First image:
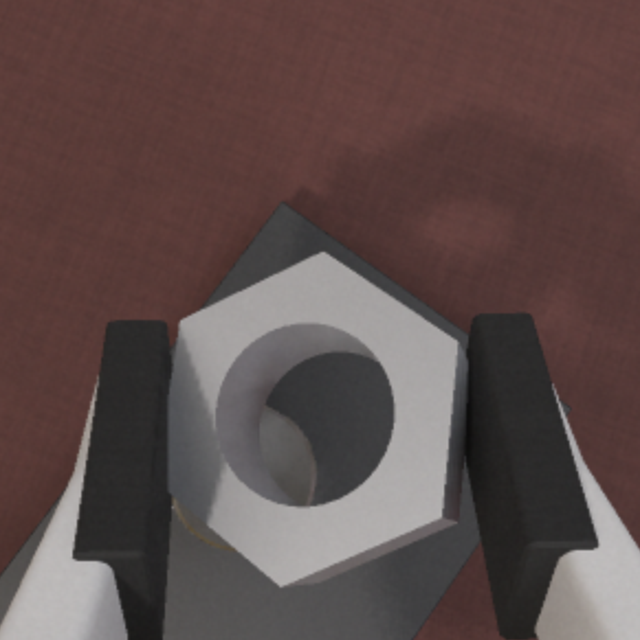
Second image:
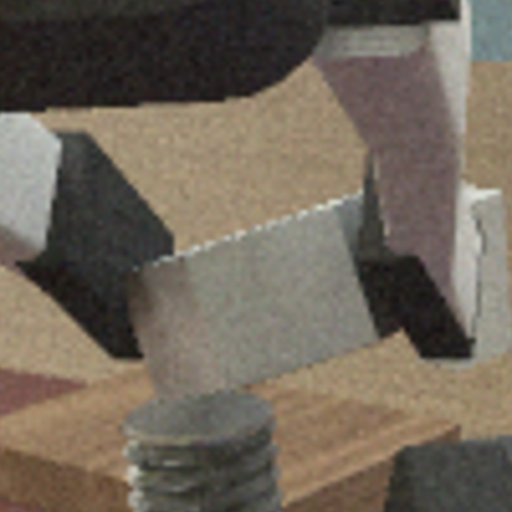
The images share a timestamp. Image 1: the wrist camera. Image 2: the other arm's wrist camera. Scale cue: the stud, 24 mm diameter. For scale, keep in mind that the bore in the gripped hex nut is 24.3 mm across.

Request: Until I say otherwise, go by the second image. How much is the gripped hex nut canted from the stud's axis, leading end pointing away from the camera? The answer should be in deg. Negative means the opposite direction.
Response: -12.3
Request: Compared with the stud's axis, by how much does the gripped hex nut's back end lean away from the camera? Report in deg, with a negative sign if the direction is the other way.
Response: 12.3
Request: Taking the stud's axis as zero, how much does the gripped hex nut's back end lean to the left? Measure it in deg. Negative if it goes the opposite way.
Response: 12.6
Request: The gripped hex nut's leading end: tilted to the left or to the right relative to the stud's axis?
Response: right
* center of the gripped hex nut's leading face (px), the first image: (336, 431)
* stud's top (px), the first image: (241, 476)
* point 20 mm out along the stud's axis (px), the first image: (237, 482)
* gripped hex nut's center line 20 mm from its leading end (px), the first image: (303, 413)
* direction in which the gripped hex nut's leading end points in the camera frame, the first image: [0.27, 0.25, 0.93]
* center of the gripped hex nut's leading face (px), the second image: (298, 358)
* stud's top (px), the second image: (197, 412)
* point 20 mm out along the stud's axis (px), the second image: (183, 284)
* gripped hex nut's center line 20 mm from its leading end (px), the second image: (256, 231)
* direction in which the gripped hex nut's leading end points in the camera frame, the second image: [0.32, 0.95, 0.04]
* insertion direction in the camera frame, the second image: [0.14, 0.95, 0.29]
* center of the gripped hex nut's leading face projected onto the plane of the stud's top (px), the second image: (302, 399)
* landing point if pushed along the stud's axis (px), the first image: (334, 431)
